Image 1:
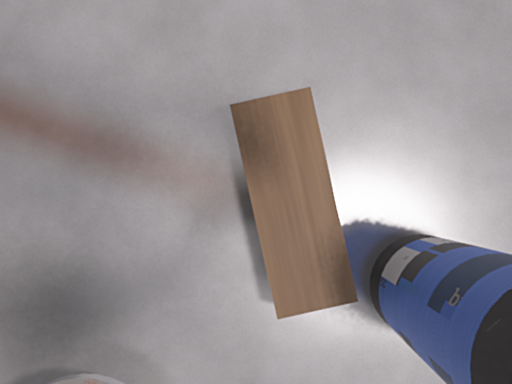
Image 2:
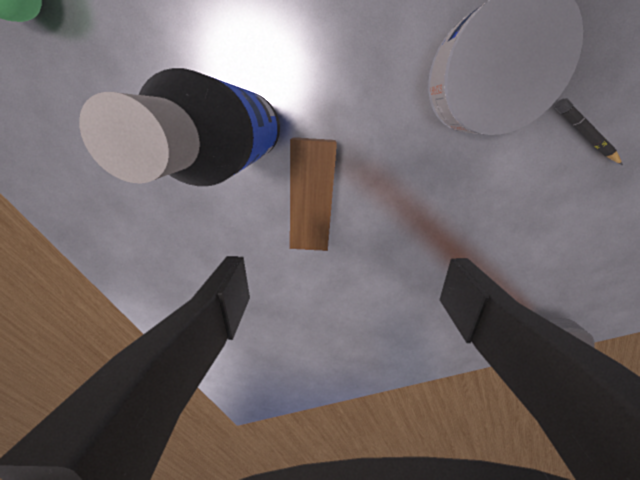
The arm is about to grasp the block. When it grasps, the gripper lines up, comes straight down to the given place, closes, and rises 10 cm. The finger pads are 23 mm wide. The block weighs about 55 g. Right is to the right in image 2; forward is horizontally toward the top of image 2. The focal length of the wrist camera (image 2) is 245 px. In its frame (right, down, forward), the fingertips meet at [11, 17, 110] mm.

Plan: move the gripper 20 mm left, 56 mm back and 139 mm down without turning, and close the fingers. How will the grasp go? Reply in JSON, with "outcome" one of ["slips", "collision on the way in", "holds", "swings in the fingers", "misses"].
{"outcome": "holds"}
